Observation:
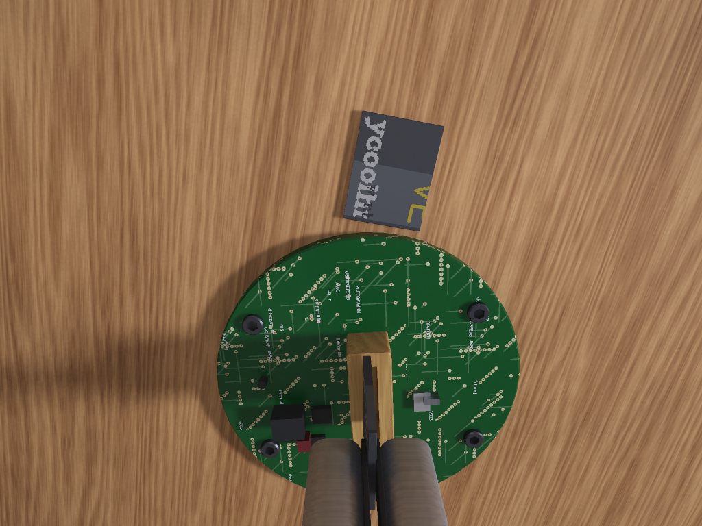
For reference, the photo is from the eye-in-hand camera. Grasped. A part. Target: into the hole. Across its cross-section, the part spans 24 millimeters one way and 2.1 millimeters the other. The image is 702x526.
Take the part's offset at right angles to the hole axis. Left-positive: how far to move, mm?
-1.1 mm

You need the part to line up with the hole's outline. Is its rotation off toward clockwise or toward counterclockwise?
It's off toward clockwise.

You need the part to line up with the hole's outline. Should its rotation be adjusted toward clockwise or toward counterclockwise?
It should be adjusted toward counterclockwise.

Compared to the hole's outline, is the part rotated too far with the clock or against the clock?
with

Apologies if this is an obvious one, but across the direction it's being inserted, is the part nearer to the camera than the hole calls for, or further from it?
nearer

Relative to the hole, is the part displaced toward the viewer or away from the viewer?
Toward the viewer

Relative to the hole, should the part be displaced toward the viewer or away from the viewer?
Away from the viewer

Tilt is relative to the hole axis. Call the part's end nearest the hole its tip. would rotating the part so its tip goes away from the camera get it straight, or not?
yes
